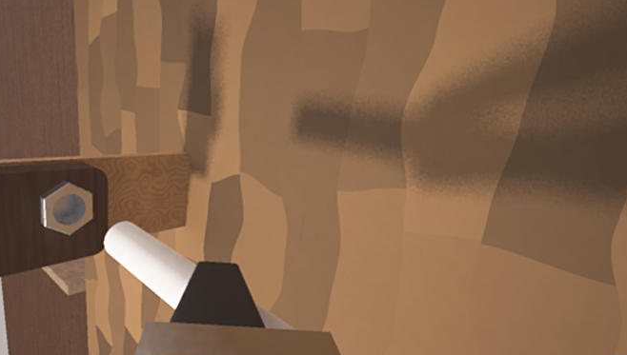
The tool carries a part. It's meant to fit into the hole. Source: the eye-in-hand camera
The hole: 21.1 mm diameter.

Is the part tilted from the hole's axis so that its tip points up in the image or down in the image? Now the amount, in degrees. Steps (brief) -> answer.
Tip at (122, 238)
50 mm back along its center line: (178, 280)
If it were straight, that would be at (178, 277)
The difference has a component of 2.9 px down in the image
At about 2.03 px/mm, that's 2.9 / 2.03 = 1.4 mm
Its rear end leans asin(1.4 / 50) = 2° that way, so its tip points up in the image
So: 2 deg up

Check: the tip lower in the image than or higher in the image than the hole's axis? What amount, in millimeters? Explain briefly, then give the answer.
Tip at (122, 238), hole at (69, 209)
Gap along the axis ≈ 66.3 mm
Pushed straight in, it lands at (73, 205)
Its miss has a component of 3.3 px up in the image
Scale that way ≈ 1.45 px/mm
Offset = 3.3 / 1.45 = 2.3 mm
So: 2.3 mm higher

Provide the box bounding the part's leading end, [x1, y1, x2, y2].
[104, 221, 138, 256]

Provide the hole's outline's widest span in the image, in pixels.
34

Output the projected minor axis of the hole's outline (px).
30

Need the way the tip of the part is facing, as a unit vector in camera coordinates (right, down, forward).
[-0.67, -0.27, 0.69]

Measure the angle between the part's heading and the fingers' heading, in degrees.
42

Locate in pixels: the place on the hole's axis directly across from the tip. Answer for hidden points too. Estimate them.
(117, 244)
